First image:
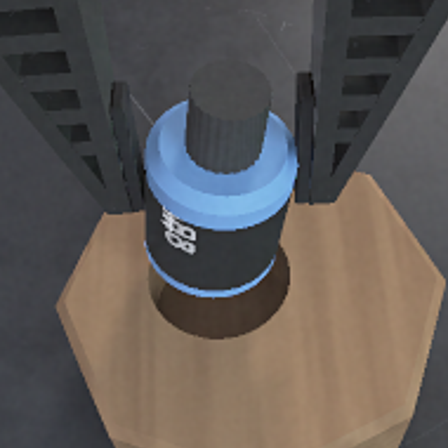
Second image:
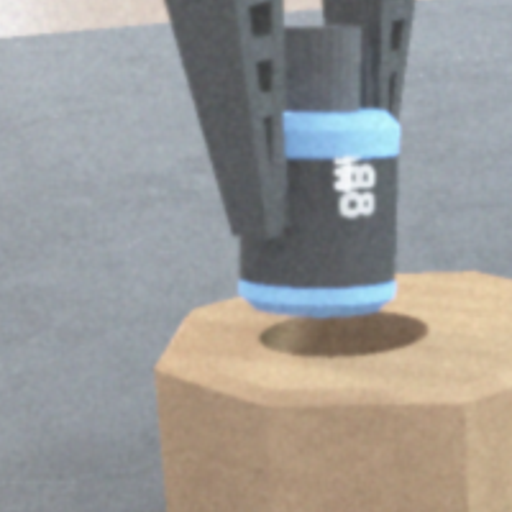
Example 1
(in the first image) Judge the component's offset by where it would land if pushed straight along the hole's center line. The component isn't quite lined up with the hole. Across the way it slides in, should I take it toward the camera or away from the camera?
toward
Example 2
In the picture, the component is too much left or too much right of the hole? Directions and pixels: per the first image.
Too much left
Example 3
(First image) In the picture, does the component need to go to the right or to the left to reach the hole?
It needs to go to the right.
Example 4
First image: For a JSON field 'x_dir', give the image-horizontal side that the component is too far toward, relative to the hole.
left
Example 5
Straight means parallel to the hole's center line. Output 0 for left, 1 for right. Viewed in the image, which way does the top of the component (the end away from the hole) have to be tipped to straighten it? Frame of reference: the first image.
0
